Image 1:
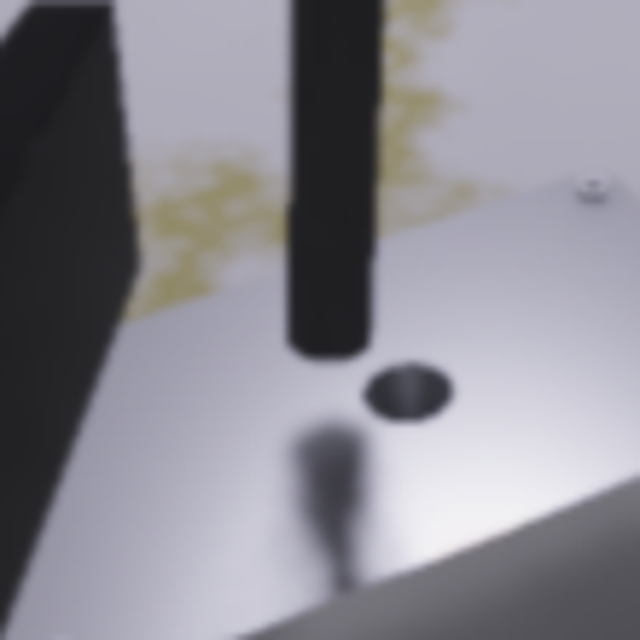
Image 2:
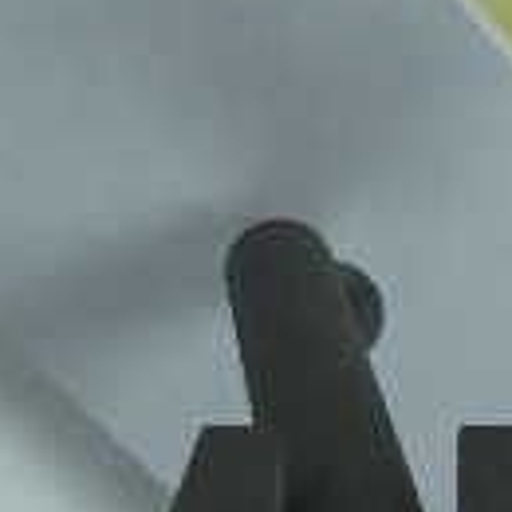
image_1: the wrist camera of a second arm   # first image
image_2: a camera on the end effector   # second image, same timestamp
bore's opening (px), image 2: (327, 315)
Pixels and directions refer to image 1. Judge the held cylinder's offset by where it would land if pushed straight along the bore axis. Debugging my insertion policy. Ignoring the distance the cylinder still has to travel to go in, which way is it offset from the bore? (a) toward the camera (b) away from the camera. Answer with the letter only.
a
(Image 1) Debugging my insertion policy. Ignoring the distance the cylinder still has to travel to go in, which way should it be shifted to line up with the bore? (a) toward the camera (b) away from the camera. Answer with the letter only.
b
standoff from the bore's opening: 12 mm
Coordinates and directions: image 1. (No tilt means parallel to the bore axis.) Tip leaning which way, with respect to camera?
Toward the camera.
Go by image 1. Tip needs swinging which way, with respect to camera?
Away from the camera.
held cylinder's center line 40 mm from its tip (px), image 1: (336, 54)
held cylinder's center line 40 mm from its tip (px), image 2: (327, 444)
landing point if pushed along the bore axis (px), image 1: (336, 407)
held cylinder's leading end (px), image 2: (279, 272)
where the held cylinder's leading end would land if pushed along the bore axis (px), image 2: (281, 239)
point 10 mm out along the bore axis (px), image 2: (328, 345)
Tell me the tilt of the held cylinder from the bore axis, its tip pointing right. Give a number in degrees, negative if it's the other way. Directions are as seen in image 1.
-5
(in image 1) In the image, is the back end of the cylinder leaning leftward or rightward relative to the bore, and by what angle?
Rightward, 5°
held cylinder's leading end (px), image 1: (329, 338)
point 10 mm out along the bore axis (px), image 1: (405, 334)
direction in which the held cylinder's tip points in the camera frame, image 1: [-0.07, 0.86, 0.50]
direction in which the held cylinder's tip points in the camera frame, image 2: [-0.14, -0.50, 0.85]
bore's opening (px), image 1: (408, 392)
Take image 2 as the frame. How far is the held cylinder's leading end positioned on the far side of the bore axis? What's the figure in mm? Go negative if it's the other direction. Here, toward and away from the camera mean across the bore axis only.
-8
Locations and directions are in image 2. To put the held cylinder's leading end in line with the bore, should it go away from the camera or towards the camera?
away
